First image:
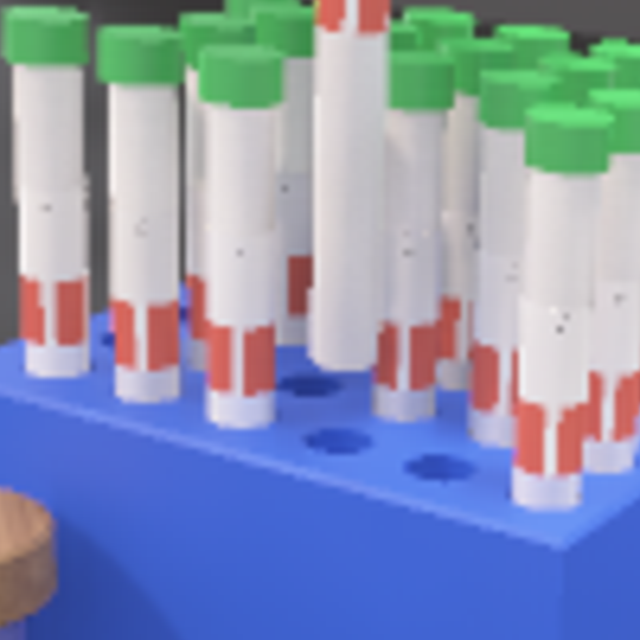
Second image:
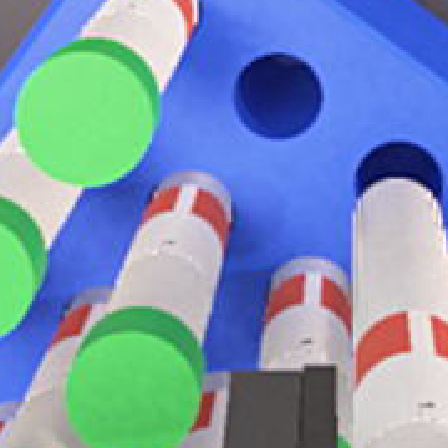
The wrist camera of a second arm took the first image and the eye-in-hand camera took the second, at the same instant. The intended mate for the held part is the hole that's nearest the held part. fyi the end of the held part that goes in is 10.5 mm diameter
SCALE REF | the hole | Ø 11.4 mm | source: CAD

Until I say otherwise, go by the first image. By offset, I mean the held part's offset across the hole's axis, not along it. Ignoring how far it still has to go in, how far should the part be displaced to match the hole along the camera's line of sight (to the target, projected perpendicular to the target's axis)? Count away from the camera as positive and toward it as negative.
-0.7 mm
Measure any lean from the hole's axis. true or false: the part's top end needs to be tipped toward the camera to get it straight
false
